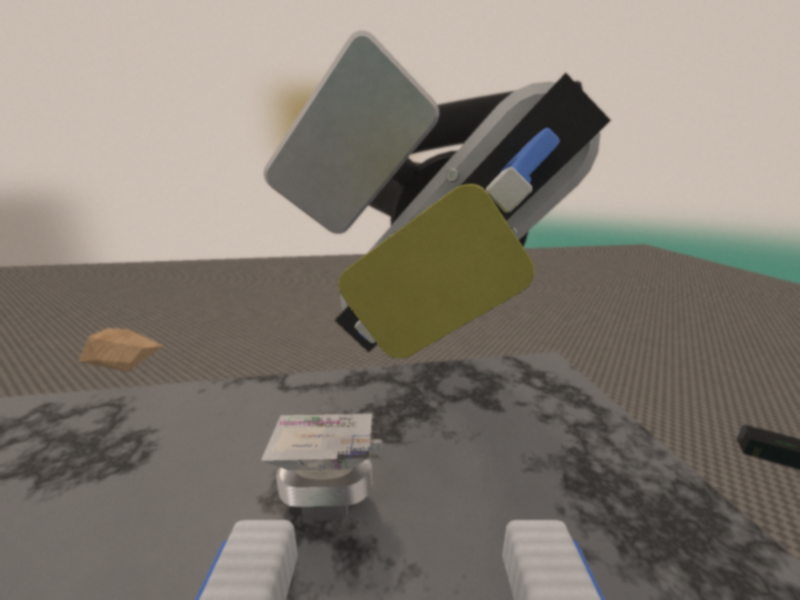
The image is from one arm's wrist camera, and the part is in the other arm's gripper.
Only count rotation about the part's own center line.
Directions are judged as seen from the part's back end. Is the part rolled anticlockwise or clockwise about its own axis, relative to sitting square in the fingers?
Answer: anticlockwise
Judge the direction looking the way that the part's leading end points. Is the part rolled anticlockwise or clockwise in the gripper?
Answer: anticlockwise
